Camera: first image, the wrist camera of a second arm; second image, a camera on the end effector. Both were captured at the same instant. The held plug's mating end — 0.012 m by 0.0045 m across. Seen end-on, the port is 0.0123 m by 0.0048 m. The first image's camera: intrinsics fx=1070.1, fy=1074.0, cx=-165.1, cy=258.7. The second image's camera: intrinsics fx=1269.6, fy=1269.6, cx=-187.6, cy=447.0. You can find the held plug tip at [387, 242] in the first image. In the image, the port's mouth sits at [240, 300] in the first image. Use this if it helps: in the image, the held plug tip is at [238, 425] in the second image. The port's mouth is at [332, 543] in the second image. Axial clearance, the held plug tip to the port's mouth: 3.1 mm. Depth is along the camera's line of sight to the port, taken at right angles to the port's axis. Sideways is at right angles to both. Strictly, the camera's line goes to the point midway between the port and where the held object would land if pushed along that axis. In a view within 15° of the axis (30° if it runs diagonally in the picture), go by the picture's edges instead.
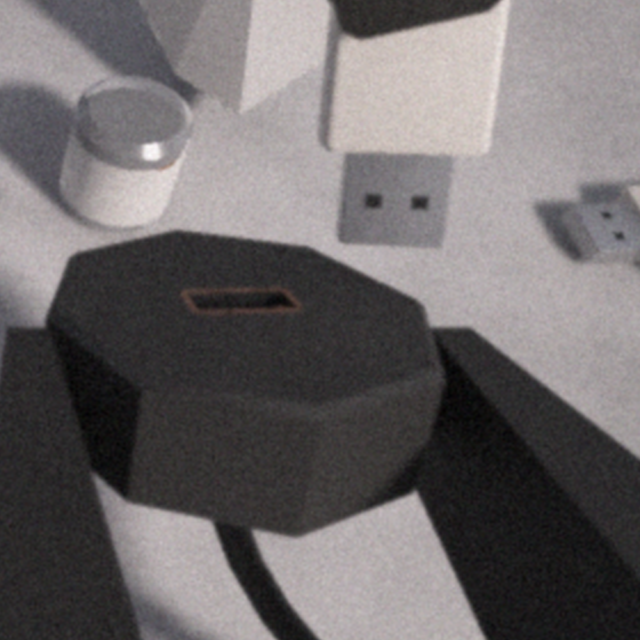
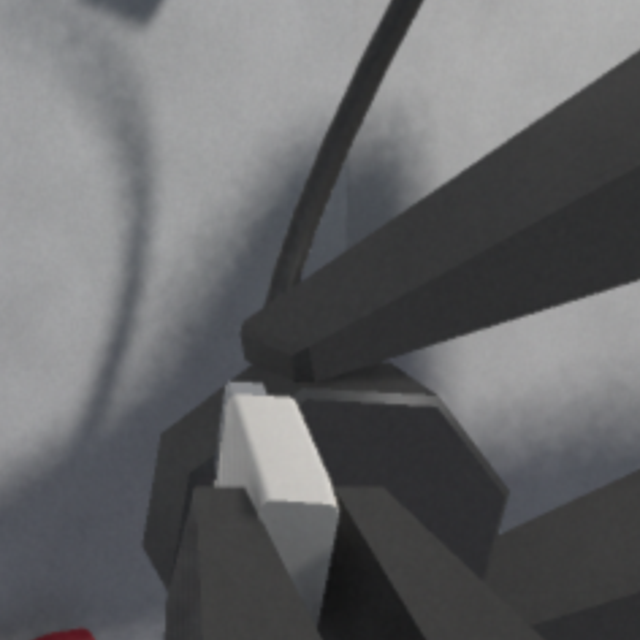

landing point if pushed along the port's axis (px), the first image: [382, 263]
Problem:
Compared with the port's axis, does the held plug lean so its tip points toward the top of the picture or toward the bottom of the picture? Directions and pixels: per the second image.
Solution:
up
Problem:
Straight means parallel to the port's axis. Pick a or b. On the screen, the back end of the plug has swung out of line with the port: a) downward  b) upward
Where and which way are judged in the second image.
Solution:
a
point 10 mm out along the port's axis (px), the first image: [254, 224]
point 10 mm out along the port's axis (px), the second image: [362, 577]
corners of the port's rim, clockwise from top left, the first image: [184, 292], [282, 290], [299, 308], [197, 311]
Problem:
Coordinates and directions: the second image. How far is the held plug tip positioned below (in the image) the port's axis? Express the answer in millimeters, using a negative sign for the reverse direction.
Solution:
-17.9
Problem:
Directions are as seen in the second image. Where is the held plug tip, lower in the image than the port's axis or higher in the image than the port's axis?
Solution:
higher
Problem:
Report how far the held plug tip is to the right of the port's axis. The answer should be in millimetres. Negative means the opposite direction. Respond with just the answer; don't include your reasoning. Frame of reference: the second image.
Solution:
-15.7
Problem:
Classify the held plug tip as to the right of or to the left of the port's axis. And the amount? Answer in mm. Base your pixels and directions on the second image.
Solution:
left, 15.7 mm
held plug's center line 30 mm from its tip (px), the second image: [273, 538]
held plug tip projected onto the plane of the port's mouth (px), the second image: [230, 417]
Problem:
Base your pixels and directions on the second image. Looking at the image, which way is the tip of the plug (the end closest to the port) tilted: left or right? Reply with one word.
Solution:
right
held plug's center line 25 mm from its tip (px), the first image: [411, 42]
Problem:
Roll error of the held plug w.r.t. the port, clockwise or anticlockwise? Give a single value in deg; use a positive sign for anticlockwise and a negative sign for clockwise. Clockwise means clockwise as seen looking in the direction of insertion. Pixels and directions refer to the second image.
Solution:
-19
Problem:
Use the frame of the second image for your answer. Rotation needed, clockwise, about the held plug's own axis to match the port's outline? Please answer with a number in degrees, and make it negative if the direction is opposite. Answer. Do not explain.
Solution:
-19
